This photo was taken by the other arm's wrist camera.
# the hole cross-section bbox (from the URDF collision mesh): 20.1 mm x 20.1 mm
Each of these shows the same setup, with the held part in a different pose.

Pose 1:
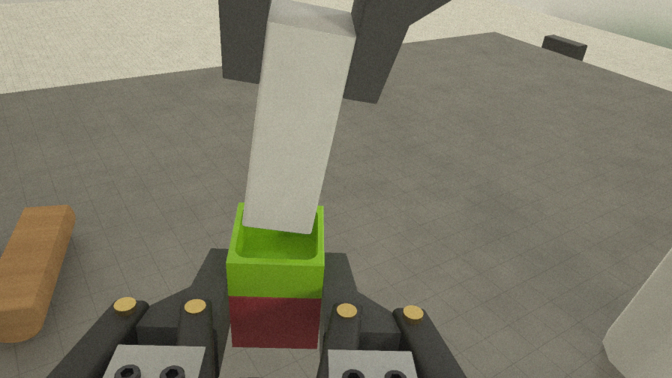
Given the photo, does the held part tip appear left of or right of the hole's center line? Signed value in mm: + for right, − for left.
0
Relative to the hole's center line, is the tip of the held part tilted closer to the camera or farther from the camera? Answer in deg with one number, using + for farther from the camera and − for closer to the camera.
0

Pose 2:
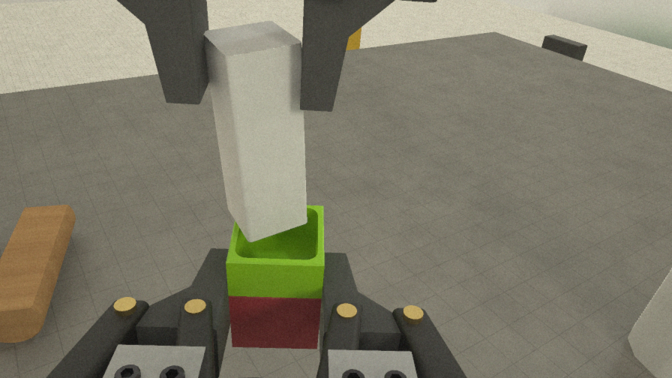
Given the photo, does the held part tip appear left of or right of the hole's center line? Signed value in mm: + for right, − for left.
-3
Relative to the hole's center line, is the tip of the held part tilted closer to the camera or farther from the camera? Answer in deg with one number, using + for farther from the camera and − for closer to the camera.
0

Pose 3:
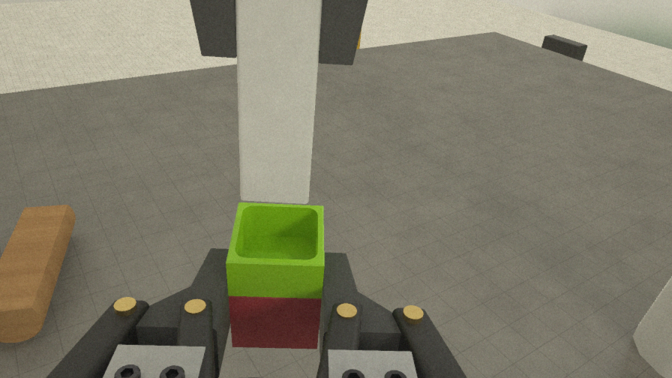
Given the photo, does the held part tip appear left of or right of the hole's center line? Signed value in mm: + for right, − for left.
-1
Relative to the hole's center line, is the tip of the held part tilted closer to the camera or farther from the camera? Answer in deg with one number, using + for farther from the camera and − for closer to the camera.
-1

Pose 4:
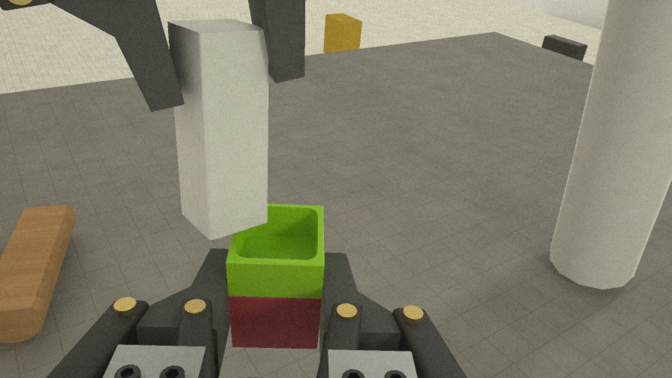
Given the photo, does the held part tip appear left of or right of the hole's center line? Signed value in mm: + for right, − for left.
-13
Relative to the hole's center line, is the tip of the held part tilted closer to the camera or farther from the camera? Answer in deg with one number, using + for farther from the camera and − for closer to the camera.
-10

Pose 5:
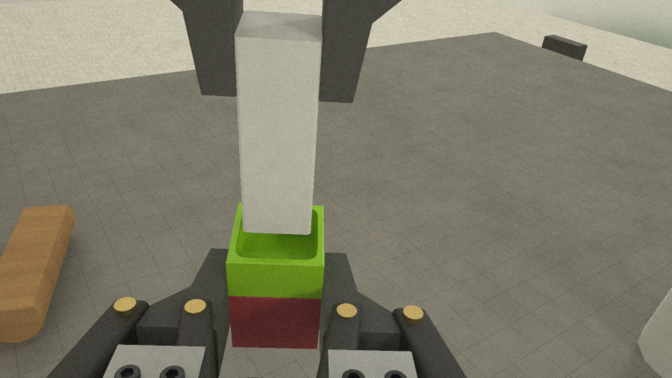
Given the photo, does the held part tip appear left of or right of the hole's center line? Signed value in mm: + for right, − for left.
0
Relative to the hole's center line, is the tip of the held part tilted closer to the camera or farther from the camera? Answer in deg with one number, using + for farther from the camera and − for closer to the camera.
0

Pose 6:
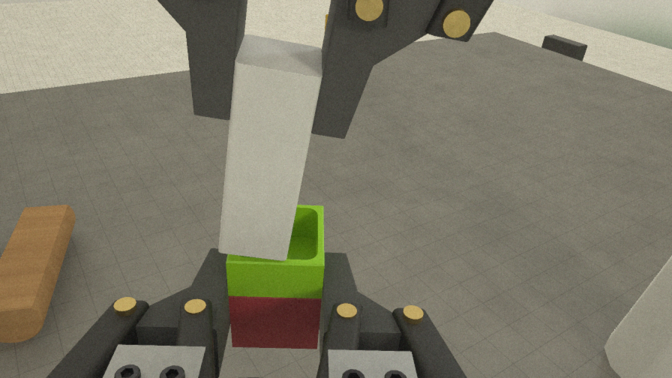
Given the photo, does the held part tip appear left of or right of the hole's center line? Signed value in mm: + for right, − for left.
-6
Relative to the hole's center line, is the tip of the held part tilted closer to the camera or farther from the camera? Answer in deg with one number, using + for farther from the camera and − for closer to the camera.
0

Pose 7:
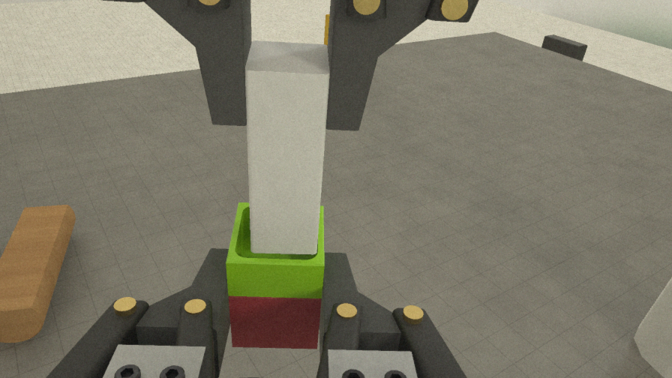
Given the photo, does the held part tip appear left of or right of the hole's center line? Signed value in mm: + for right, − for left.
2
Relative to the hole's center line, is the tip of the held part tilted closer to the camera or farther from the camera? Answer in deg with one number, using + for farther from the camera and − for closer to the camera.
0

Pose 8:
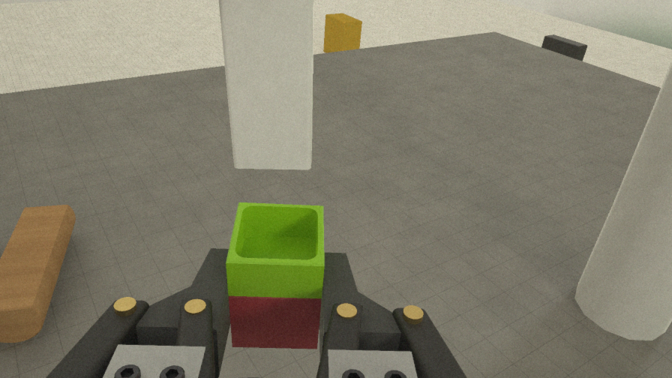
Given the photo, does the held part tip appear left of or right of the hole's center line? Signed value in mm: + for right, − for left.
-1
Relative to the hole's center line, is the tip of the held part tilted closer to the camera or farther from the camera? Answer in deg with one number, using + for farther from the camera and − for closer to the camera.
-2
